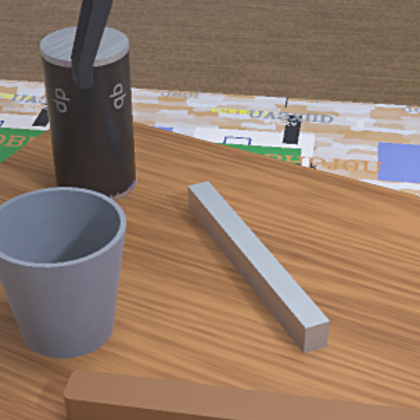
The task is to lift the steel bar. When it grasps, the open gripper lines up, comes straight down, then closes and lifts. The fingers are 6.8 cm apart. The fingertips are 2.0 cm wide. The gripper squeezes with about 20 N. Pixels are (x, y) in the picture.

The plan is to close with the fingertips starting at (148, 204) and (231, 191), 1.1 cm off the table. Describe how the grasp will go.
It swings in the fingers, since they grip too far from its center of mass.
